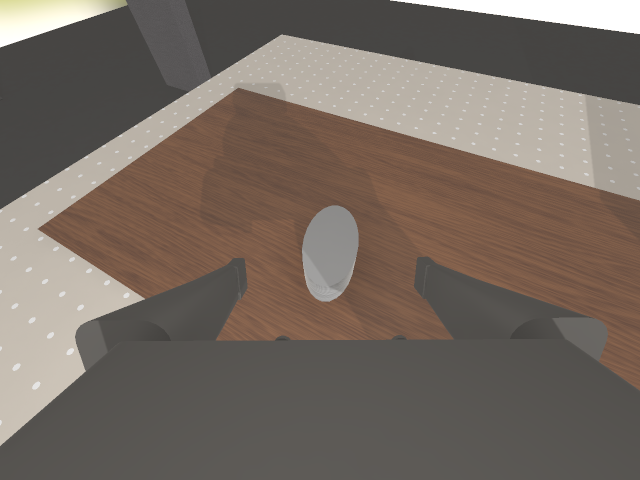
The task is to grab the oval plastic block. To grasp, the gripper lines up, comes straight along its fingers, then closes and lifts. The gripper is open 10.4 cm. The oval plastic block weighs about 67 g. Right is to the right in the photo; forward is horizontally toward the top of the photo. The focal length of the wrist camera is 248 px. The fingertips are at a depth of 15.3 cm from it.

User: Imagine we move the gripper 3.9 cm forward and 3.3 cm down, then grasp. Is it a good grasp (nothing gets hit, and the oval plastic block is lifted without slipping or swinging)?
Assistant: Yes
